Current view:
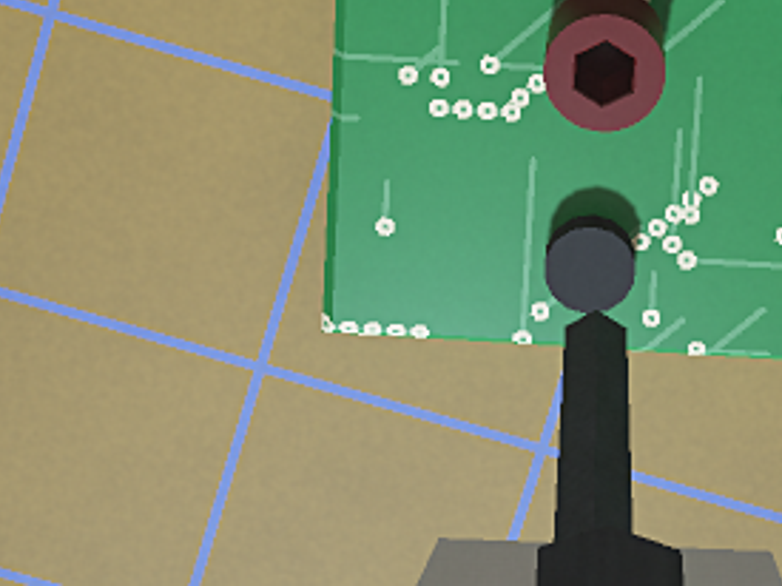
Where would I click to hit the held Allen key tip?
(595, 343)
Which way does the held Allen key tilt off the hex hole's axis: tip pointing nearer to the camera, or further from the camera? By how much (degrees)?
Further, 8°
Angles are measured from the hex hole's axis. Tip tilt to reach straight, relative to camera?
8° toward the camera.
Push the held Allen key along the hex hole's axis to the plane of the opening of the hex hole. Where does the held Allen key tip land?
(604, 105)
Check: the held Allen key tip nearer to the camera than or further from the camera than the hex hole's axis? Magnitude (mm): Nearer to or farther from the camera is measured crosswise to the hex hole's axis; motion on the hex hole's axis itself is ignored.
Further, 2.1 mm
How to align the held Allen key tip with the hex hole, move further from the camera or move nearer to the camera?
Nearer
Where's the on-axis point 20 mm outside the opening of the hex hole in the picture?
(597, 235)
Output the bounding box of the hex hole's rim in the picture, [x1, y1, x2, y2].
[574, 43, 634, 104]
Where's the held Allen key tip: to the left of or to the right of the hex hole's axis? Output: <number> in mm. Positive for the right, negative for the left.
0.1
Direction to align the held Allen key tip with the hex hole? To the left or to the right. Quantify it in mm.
Left, 0.1 mm
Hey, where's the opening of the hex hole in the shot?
(604, 73)
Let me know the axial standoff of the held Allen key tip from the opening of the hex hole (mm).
26.2 mm
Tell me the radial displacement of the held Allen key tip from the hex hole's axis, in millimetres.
2.1 mm
